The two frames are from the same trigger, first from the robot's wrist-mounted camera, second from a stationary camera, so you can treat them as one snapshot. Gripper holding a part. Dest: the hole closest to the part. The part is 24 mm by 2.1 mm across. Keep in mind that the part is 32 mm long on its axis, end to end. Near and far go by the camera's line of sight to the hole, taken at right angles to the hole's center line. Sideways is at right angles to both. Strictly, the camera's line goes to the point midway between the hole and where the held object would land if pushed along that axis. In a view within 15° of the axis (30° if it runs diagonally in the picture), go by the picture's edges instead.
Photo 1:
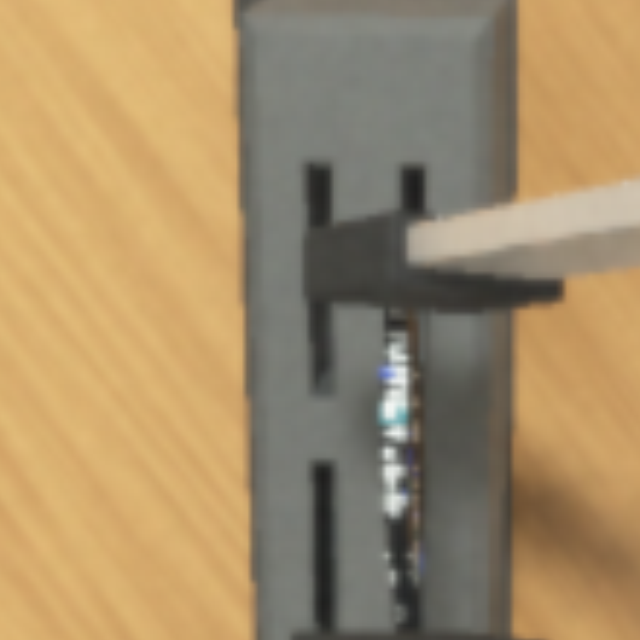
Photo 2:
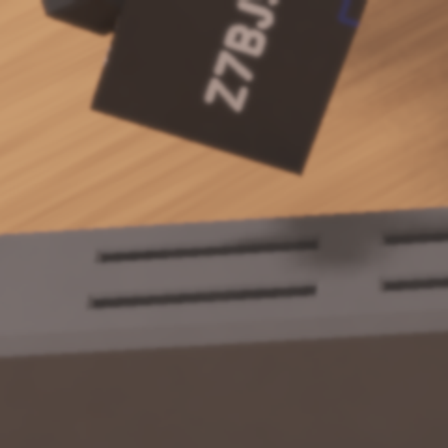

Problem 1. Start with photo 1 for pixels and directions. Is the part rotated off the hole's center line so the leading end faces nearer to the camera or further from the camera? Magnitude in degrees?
Nearer, 20 degrees
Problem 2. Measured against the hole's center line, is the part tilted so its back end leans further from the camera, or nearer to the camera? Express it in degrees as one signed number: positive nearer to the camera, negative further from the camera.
-20
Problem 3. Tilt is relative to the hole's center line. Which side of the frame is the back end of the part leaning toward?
Right
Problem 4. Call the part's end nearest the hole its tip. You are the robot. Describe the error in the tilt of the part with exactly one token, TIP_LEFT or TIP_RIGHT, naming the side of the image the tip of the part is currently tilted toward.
TIP_LEFT
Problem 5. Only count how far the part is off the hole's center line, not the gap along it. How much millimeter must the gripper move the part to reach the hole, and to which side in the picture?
0.9 mm to the left
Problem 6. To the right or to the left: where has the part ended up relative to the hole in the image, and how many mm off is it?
To the right, 0.9 mm
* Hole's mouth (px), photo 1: (413, 287)
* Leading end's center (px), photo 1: (406, 321)
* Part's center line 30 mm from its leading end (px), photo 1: (401, 542)
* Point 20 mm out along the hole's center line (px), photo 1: (386, 341)
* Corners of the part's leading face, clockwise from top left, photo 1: (388, 220), (410, 219), (424, 415), (402, 416)
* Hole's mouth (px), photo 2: (208, 248)
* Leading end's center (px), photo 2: (196, 140)
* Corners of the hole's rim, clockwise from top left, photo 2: (100, 249), (318, 236), (317, 247), (98, 261)
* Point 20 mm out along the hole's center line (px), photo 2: (188, 86)
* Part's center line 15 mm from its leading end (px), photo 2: (240, 15)
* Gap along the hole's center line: 13.0 mm
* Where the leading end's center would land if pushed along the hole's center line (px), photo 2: (209, 244)
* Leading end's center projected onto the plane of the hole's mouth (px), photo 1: (422, 287)
